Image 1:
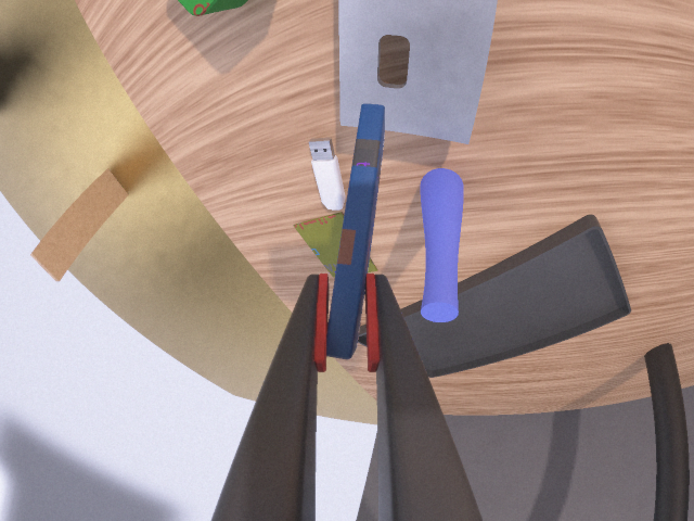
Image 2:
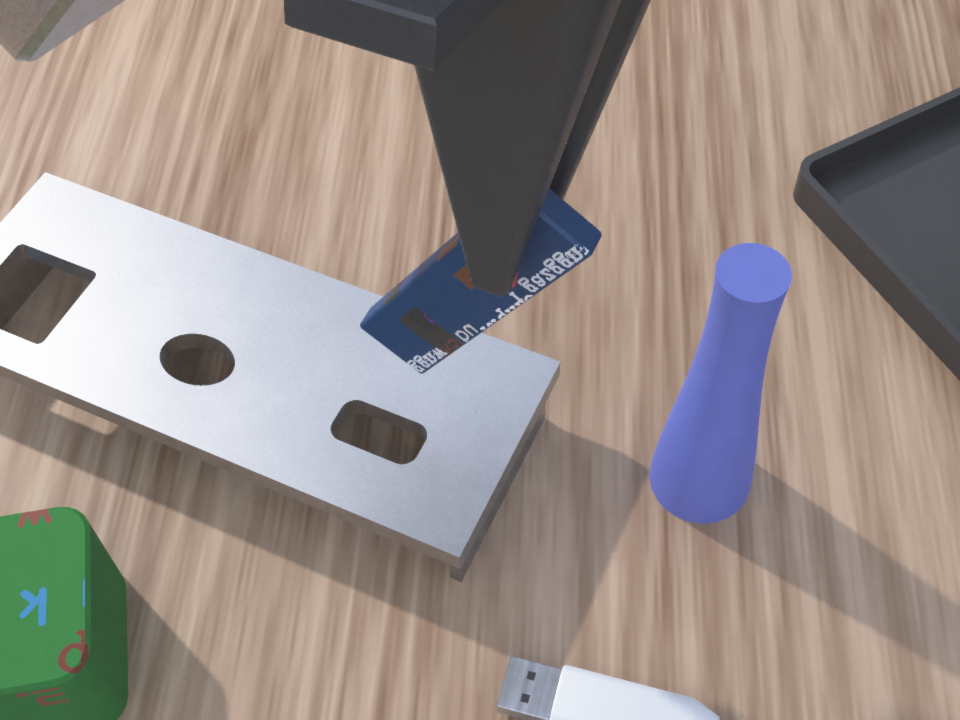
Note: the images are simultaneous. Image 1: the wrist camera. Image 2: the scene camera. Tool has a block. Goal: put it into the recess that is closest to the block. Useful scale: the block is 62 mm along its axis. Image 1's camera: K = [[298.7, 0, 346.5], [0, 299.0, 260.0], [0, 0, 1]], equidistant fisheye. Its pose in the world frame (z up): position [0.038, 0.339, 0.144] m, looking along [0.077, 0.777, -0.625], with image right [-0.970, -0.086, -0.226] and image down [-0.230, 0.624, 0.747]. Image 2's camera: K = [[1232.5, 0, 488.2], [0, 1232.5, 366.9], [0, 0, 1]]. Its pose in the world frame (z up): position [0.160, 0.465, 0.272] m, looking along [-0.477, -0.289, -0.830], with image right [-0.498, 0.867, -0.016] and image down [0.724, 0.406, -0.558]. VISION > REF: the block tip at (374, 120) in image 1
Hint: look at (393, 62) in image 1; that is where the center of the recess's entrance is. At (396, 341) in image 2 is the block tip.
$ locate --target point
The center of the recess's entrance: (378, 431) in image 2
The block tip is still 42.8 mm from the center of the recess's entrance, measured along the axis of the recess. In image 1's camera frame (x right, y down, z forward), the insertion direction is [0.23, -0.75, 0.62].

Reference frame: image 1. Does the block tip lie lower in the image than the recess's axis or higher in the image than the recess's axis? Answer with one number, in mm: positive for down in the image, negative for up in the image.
8.7
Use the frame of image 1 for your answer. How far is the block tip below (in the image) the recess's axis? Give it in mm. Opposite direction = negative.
8.7
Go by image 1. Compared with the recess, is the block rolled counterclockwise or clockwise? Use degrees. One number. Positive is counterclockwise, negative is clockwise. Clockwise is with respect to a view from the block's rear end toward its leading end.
0
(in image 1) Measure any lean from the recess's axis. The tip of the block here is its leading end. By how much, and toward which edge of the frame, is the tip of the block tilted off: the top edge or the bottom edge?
33° toward the top edge
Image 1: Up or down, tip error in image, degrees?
Up 33°
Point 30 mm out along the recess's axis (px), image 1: (383, 80)
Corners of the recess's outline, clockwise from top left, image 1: (379, 33), (410, 37), (406, 89), (376, 86)
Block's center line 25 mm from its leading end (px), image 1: (363, 202)
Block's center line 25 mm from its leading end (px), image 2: (454, 296)
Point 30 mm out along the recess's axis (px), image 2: (366, 359)
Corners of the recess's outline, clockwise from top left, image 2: (348, 395), (432, 428), (409, 468), (324, 434)
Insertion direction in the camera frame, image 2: [0.02, 0.56, 0.83]
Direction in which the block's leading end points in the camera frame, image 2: [-0.50, 0.32, 0.81]
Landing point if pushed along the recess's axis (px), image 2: (410, 446)
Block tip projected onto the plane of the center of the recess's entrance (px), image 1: (390, 82)
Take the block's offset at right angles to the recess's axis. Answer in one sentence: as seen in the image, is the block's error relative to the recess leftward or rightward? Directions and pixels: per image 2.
Its error is rightward.
